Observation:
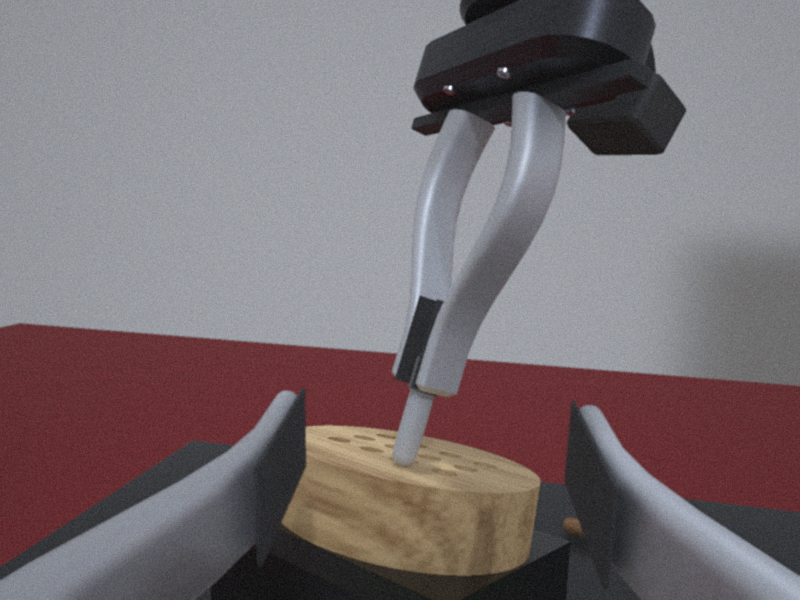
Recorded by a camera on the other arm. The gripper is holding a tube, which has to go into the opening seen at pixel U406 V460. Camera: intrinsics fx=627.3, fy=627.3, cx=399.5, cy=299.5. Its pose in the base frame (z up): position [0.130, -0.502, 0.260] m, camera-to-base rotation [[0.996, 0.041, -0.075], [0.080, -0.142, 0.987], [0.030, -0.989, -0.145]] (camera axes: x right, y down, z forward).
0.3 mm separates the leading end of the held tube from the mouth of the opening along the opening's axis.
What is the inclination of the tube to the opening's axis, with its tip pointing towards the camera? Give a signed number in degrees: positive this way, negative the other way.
-1
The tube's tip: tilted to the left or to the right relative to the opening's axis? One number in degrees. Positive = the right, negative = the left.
-7
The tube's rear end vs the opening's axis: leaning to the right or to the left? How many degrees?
Right, 7°
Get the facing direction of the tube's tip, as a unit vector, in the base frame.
[-0.24, -0.19, -0.95]
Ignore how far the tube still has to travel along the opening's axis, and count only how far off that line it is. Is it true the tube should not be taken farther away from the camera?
No
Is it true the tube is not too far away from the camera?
Yes
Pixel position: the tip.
(401, 465)
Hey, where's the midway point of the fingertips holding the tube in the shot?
(422, 387)
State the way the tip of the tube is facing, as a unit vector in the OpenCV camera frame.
[-0.29, 0.96, -0.03]
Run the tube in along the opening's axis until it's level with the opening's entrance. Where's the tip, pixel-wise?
(400, 466)
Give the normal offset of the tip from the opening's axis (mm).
12.8 mm
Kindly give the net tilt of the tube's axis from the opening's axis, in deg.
7°
